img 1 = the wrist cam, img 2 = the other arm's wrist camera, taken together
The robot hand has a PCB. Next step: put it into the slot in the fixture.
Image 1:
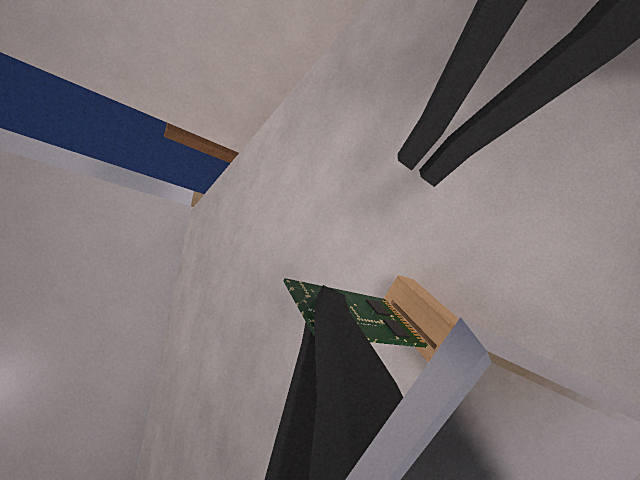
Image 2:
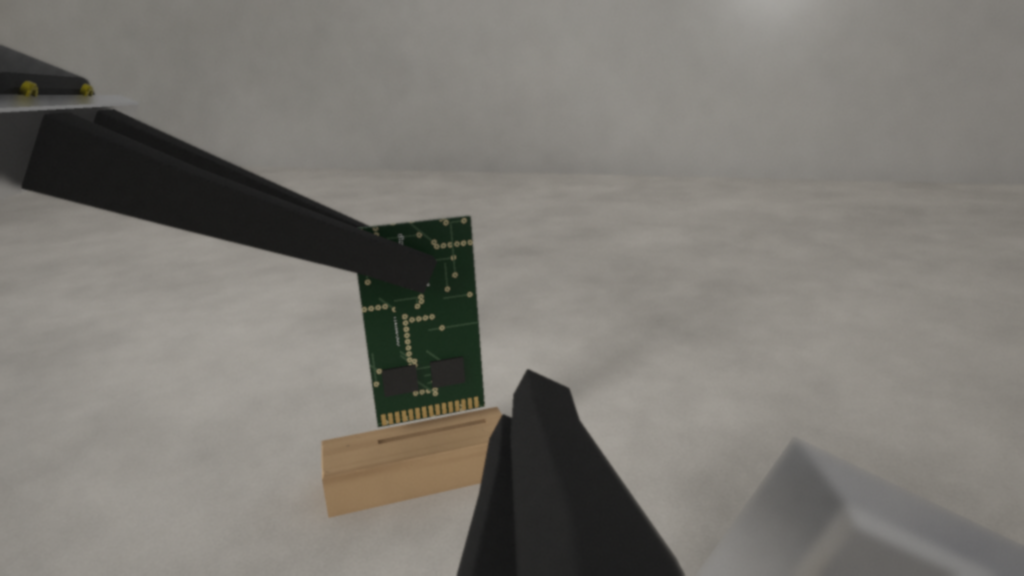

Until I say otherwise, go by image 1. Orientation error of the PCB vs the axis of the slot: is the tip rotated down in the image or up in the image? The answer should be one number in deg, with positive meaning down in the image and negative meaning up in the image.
-0.1
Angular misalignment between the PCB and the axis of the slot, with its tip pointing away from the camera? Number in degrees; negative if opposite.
0.0
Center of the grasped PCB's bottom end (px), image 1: (404, 321)
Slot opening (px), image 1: (411, 322)
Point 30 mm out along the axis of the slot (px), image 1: (366, 315)
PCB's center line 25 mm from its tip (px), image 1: (365, 315)
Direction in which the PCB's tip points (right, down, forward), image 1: [0.80, 0.25, 0.55]
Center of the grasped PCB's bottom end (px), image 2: (432, 416)
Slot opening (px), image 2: (433, 431)
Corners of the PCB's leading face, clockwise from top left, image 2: (377, 425), (483, 404), (485, 407), (377, 427)
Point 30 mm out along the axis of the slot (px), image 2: (424, 340)
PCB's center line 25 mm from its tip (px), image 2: (424, 339)
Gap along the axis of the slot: 5.1 mm
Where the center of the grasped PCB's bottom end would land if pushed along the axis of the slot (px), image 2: (433, 430)
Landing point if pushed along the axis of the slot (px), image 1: (411, 322)
